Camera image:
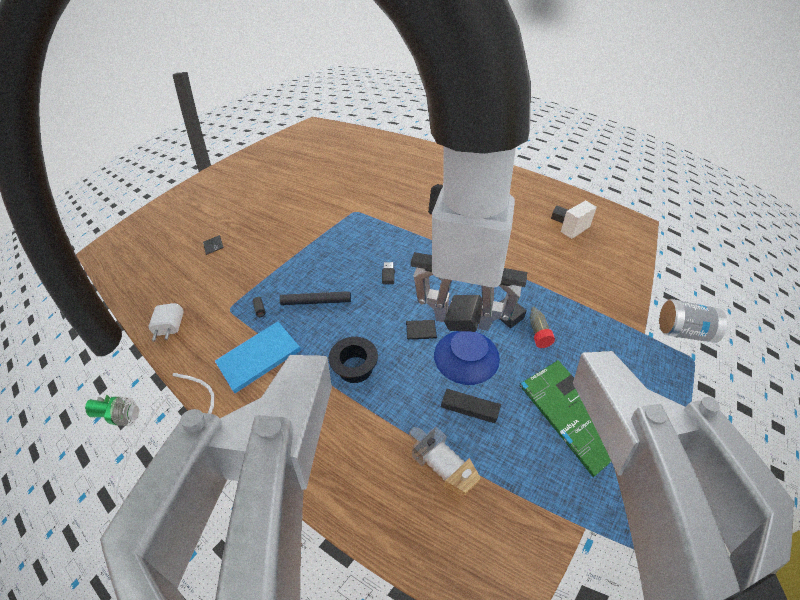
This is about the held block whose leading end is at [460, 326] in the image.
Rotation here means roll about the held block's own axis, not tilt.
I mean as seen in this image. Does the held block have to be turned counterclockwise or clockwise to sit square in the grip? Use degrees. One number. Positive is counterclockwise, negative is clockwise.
-21
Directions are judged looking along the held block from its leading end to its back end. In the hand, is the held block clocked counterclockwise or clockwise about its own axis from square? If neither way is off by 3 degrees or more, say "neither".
counterclockwise
